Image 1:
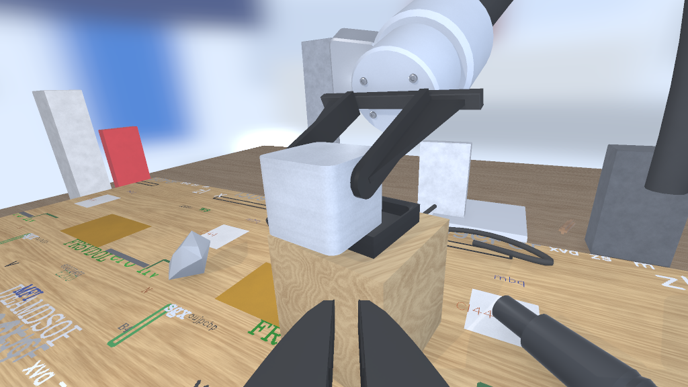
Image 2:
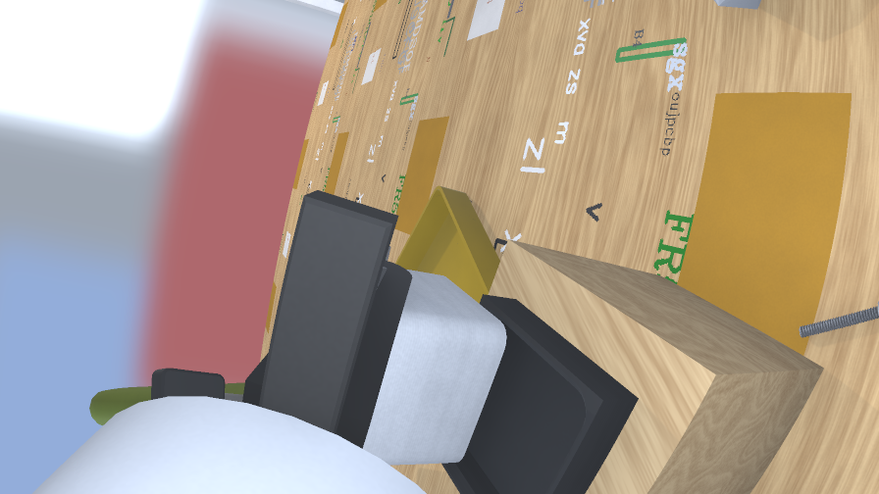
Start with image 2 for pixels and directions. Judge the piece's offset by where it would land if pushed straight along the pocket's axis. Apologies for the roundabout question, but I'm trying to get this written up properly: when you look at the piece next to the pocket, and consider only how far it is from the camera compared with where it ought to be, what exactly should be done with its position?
Move it closer to the camera

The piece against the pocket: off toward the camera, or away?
away

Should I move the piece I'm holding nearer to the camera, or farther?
I should move it nearer.

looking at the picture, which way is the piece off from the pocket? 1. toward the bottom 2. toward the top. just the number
2

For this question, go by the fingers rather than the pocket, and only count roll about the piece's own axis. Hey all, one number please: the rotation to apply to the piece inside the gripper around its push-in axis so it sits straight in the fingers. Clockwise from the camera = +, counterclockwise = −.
3°

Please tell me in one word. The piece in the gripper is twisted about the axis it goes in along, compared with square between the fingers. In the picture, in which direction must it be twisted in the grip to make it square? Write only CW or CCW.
CW

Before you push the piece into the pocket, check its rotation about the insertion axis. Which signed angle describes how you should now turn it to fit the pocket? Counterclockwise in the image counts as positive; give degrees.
-3°
